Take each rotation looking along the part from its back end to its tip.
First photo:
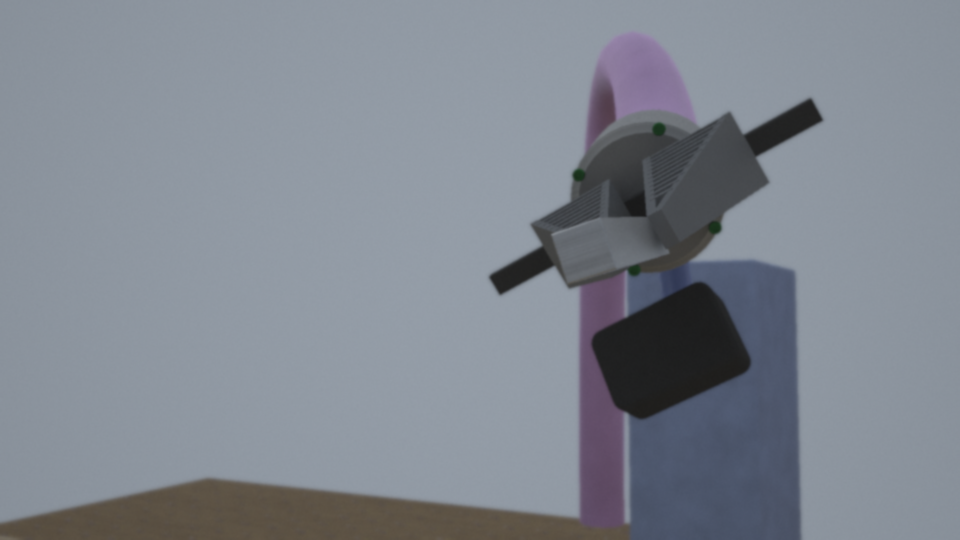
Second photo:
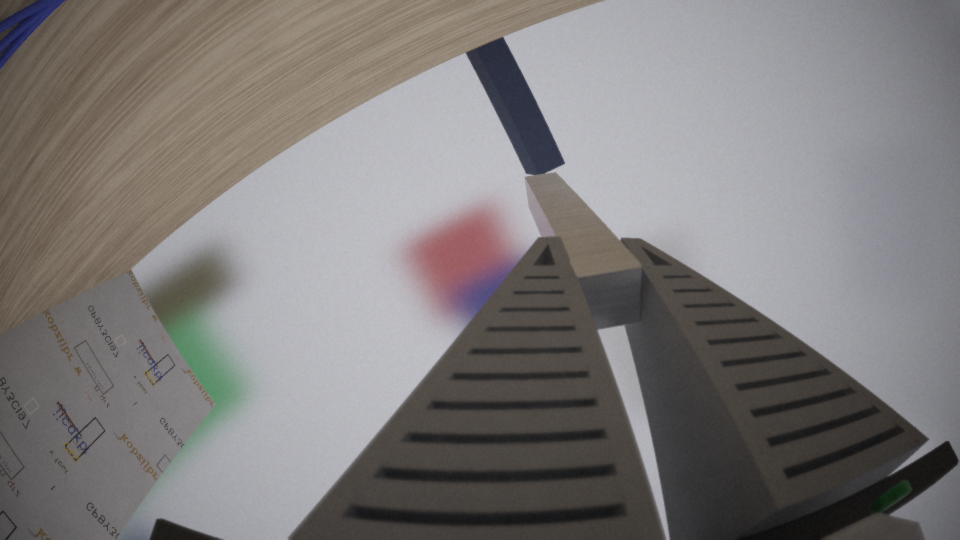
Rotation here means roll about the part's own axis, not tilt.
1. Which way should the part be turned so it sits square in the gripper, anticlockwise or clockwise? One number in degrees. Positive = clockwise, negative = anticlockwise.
10
